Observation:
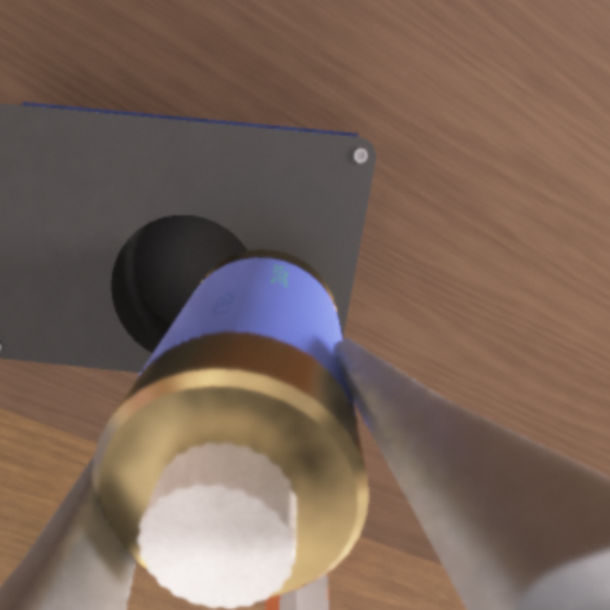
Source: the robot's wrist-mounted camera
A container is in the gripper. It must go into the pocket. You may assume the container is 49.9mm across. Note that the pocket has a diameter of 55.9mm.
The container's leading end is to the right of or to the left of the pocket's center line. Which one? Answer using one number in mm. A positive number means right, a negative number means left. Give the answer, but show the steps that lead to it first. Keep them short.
Leading end at [262, 321], pocket at [185, 292]
Gap along the axis ≈ 17.1 mm
Pushed straight in, it lands at [262, 308]
Its miss has a component of 78.8 px right
Scale that way ≈ 2.69 px/mm
Offset = 78.8 / 2.69 = 29.3 mm
Answer: 29.3
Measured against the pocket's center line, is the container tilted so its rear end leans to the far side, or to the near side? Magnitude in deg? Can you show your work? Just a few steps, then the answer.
Leading end at [262, 321]
50 mm back along its center line: [250, 382]
If it were straight, that would be at [263, 377]
The difference has a component of 8.0 px to the far side
At about 3.55 px/mm, that's 8.0 / 3.55 = 2.3 mm
Its rear end leans asin(2.3 / 50) = 3° that way, so its leading end points to the near side
Answer: 3 degrees to the far side
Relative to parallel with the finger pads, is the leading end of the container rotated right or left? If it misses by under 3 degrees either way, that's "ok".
Right
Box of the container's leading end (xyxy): [197, 254, 330, 382]
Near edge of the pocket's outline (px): [201, 217]
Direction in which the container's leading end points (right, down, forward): [0.13, -0.43, 0.89]
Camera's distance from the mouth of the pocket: 20.6 cm
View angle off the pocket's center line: 16 degrees
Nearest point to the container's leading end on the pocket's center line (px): [178, 305]
